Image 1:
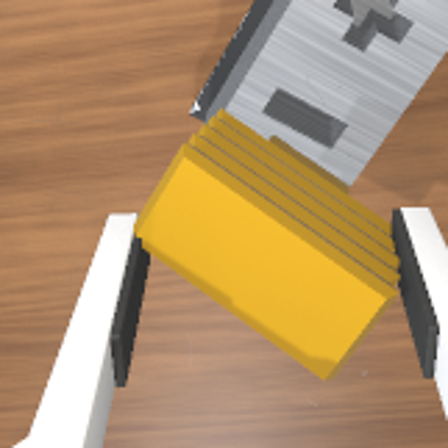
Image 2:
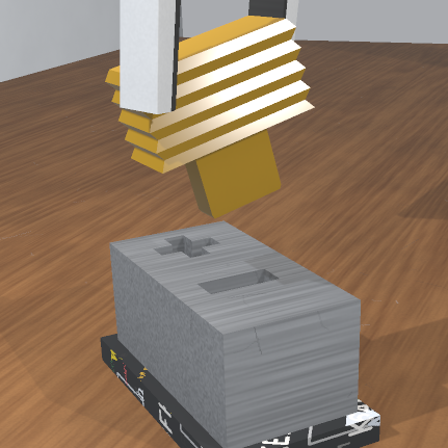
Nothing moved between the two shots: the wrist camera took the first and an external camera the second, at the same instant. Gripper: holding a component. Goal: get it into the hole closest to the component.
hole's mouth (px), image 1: (304, 118)
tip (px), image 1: (302, 173)
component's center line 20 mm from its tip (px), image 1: (284, 209)
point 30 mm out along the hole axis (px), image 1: (304, 177)
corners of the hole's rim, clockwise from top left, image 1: (277, 86), (348, 124), (331, 149), (261, 112)
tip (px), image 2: (240, 200)
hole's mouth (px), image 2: (238, 281)
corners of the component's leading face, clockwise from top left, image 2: (201, 211), (265, 182), (280, 188), (215, 218)
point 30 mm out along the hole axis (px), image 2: (235, 181)
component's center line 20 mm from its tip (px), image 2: (221, 133)
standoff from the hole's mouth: 25.0 mm
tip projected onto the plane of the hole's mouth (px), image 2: (242, 283)
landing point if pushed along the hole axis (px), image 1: (302, 124)

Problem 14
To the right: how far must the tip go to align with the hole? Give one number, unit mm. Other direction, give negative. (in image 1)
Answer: 0.5

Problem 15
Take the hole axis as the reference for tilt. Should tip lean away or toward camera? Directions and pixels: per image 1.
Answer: toward

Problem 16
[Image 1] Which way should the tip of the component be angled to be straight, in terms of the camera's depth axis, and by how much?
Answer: Toward the camera, 9.1°

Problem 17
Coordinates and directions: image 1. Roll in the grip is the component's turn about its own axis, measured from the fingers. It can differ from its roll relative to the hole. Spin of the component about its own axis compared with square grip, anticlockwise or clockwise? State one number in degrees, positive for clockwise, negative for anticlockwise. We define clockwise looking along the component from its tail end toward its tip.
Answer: 32.0

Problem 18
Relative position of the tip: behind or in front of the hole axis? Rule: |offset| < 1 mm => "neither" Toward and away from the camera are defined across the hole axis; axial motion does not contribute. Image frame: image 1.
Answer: behind
